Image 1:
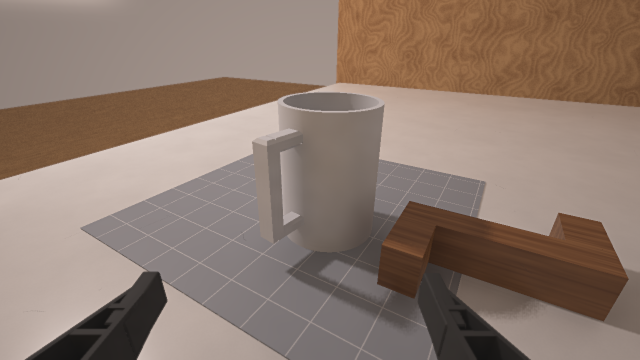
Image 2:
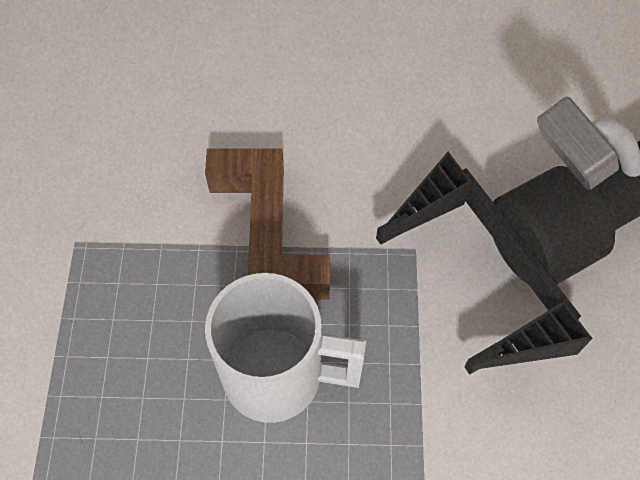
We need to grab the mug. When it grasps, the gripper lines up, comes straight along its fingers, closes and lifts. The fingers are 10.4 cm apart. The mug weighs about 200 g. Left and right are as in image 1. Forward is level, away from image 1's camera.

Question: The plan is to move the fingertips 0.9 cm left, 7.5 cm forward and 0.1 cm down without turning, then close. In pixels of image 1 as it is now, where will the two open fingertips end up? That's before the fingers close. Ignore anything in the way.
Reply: (205, 198) and (370, 199)

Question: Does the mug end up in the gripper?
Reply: Yes.

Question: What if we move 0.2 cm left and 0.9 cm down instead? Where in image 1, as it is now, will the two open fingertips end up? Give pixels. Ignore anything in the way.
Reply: (163, 302) and (410, 303)

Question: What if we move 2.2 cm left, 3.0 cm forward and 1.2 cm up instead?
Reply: (141, 221) and (358, 222)

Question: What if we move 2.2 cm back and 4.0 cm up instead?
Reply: (98, 237) and (464, 240)

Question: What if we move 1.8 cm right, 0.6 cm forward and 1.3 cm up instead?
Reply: (208, 251) and (462, 252)
